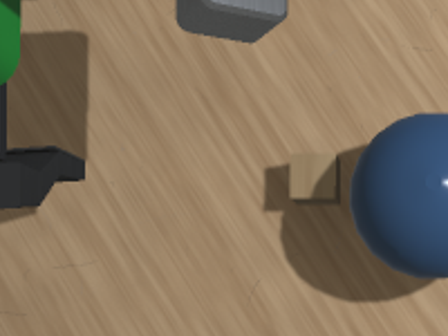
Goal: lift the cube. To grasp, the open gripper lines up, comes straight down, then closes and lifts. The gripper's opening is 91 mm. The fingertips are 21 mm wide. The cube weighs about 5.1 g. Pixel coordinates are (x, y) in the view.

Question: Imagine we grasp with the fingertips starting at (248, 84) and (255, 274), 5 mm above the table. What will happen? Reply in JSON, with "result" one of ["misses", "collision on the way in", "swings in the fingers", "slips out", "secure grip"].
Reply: {"result": "misses"}
